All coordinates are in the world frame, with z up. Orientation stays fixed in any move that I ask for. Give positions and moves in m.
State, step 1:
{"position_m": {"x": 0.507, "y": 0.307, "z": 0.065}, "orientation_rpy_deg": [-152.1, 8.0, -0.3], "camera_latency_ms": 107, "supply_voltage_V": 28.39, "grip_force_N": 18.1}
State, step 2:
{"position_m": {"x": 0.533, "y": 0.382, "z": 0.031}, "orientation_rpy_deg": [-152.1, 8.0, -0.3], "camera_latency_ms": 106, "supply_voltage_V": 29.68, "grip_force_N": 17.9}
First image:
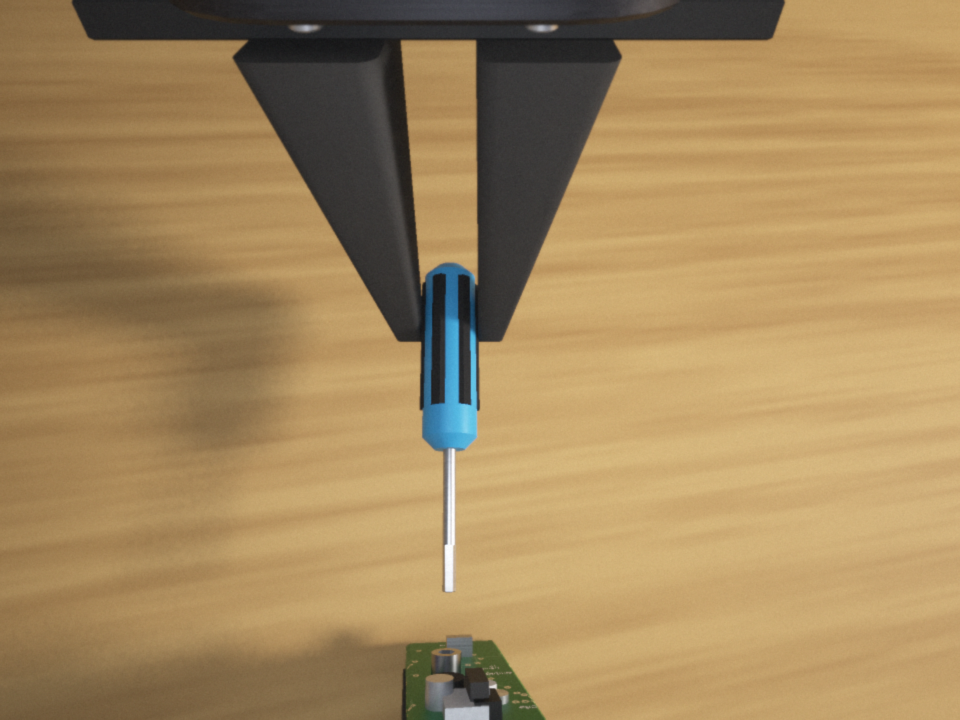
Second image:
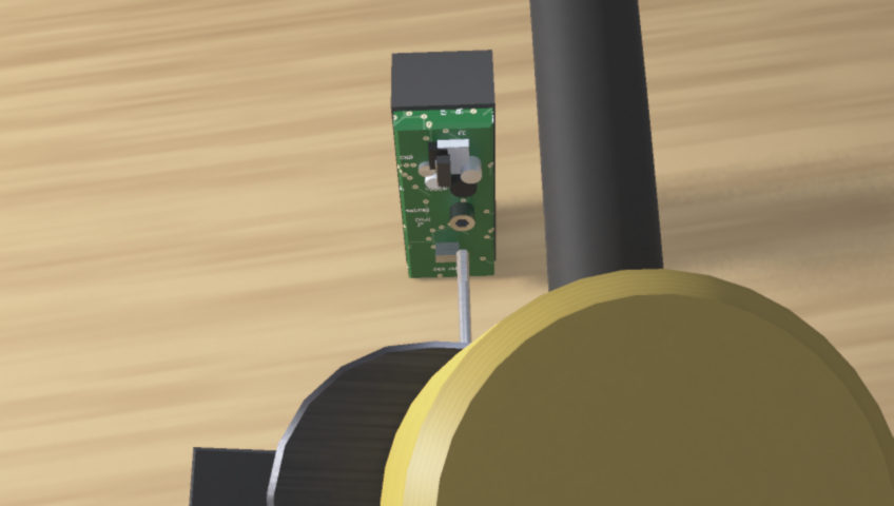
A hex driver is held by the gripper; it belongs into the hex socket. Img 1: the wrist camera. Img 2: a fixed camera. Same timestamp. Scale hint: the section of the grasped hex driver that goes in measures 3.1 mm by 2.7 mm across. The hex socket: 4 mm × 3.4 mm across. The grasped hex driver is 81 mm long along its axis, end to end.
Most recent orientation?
[-152.1, 8.0, -0.3]
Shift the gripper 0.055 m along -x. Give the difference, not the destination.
{"x": -0.055, "y": 0.000, "z": 0.000}
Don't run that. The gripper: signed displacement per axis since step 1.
{"x": 0.026, "y": 0.075, "z": -0.034}
